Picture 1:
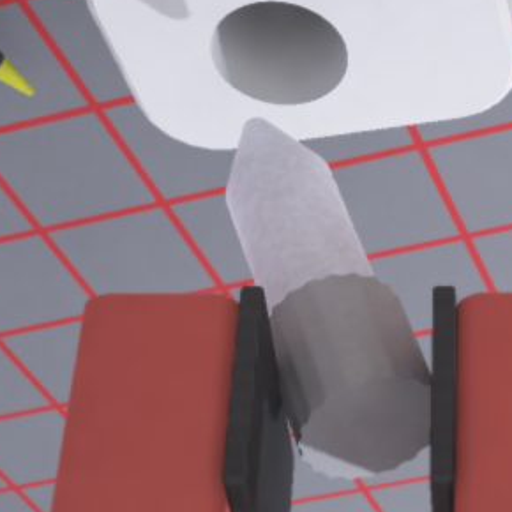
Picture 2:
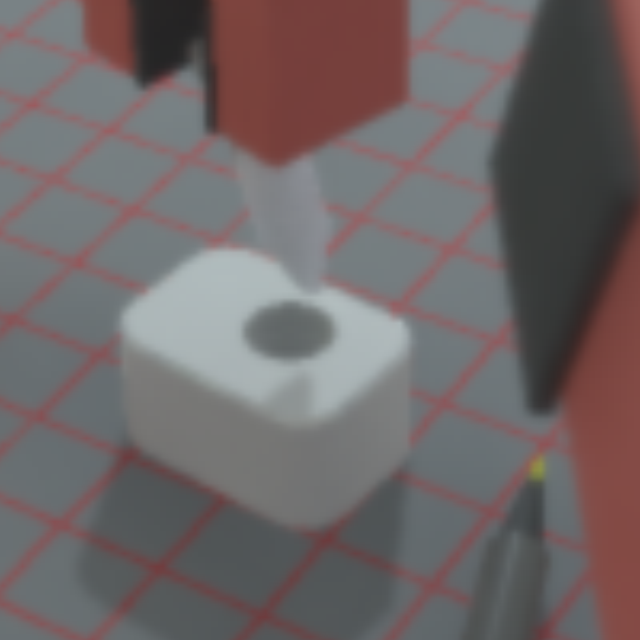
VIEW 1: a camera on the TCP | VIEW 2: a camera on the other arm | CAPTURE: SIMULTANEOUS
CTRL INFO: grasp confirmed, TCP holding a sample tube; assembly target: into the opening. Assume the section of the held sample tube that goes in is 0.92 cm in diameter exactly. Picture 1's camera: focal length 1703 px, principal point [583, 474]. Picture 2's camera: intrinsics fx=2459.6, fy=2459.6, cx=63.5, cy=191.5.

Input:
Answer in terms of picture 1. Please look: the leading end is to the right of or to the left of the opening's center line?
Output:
Left
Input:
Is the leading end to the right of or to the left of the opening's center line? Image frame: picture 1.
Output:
Left
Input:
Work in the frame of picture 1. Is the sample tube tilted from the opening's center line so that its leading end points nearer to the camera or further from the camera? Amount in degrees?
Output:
Further, 7°
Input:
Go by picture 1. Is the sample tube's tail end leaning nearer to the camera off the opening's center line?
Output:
Yes
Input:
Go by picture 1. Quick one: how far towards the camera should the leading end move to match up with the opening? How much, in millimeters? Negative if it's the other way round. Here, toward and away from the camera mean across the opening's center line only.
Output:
+2.9
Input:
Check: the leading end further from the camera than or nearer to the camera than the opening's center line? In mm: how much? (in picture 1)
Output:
Further, 2.9 mm
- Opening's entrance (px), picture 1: [279, 54]
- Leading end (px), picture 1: [255, 127]
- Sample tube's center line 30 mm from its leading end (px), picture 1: [349, 370]
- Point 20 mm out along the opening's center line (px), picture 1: [263, 222]
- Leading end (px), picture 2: [313, 290]
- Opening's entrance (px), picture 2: [289, 330]
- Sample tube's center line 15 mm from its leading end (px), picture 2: [280, 188]
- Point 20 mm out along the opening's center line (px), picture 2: [286, 207]
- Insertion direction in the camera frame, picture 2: [0.08, 0.81, 0.59]
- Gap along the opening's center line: 6.4 mm
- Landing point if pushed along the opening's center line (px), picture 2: [314, 329]
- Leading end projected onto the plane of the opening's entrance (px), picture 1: [261, 76]
